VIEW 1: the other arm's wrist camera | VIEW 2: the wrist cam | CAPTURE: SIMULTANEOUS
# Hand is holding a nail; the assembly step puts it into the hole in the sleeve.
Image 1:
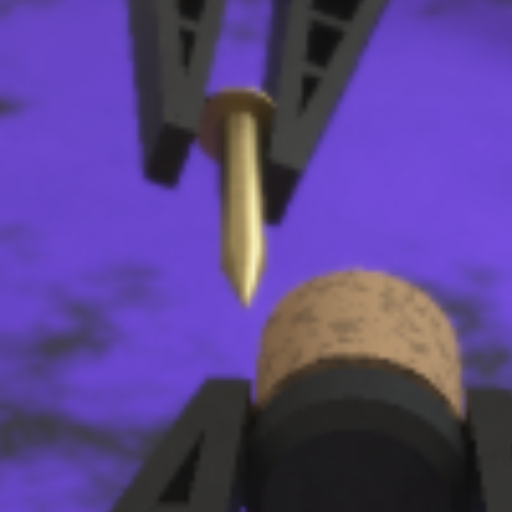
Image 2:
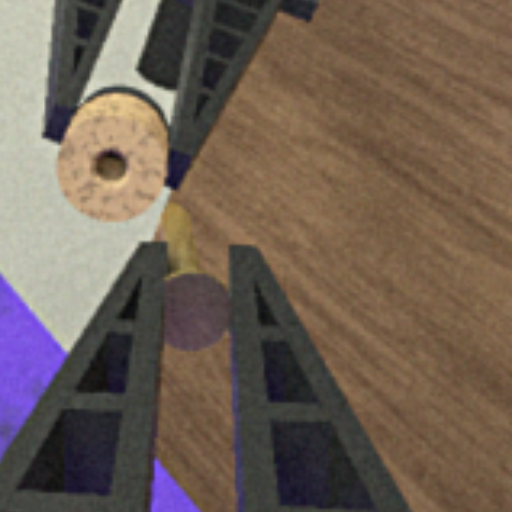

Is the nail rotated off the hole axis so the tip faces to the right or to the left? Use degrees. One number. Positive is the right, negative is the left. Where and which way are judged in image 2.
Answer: -6
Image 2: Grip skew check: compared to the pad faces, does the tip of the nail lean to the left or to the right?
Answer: left
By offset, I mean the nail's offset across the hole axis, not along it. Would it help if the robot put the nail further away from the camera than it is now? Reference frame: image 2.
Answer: No
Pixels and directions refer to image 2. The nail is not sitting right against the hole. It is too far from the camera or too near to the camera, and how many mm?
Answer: Too far from the camera, by 1.5 mm.
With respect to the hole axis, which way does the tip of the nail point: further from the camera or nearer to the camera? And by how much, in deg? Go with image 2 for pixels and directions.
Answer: further, 1 deg
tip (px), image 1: (245, 306)
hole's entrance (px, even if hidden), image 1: (357, 358)
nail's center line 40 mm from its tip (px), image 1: (237, 132)
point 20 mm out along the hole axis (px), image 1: (358, 259)
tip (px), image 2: (171, 203)
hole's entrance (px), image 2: (110, 169)
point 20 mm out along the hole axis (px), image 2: (100, 208)
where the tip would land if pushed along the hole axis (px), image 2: (172, 188)
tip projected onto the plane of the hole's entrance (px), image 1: (240, 346)
